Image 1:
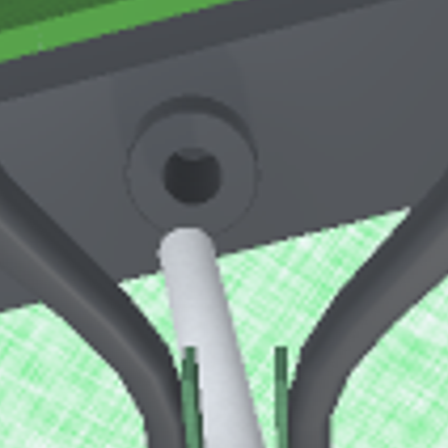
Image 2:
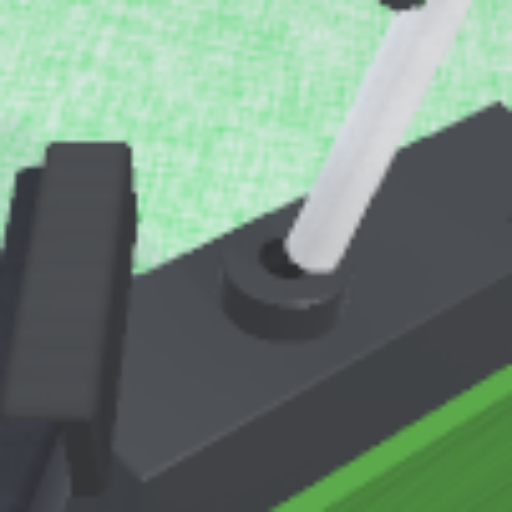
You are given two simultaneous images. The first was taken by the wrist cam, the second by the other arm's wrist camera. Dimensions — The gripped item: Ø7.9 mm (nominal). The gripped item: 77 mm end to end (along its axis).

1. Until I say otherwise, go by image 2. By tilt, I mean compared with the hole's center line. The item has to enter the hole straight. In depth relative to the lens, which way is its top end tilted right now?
Toward the lens
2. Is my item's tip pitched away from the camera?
Yes.
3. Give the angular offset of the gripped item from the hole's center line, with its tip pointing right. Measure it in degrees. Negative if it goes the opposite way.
-11.8
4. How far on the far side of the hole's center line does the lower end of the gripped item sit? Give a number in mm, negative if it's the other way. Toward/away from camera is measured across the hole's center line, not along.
-7.4
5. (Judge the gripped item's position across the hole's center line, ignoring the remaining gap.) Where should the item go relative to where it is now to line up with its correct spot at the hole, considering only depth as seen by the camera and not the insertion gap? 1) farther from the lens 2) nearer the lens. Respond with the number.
1
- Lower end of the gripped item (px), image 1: [186, 251]
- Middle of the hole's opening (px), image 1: [192, 176]
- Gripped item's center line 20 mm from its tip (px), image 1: [204, 329]
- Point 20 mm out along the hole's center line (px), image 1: [191, 222]
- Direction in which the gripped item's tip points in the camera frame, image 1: [-0.19, -0.61, 0.77]
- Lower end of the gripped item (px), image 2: [313, 250]
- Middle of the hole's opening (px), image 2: [287, 257]
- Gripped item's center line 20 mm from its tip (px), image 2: [359, 157]
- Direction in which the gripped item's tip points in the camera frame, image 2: [-0.31, 0.64, 0.70]
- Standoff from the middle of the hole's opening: 9.1 mm
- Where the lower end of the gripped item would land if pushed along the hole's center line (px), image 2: [305, 296]
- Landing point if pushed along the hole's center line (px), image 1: [187, 229]
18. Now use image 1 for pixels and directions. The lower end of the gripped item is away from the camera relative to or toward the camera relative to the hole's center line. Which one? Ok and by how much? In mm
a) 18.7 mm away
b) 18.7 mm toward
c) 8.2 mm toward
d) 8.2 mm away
d
